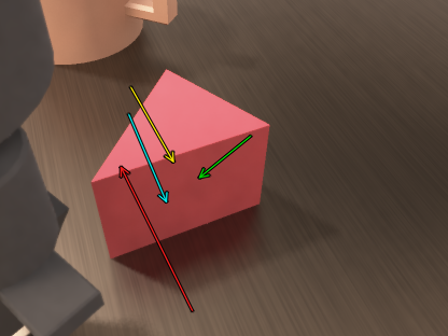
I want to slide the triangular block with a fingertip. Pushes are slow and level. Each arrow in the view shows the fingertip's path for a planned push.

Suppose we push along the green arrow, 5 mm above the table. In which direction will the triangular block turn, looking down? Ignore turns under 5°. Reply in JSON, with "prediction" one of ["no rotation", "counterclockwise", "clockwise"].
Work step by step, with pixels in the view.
The push goes from [250, 136] to [199, 177].
In the view, it goes mostly left.
The center of mass is at [180, 163]. Projected to the push's height, it's at [181, 191].
The push's line passes through the center of mass.
Pushing left, through the center of mass, slides it with almost no turn.
Answer: {"prediction": "no rotation"}
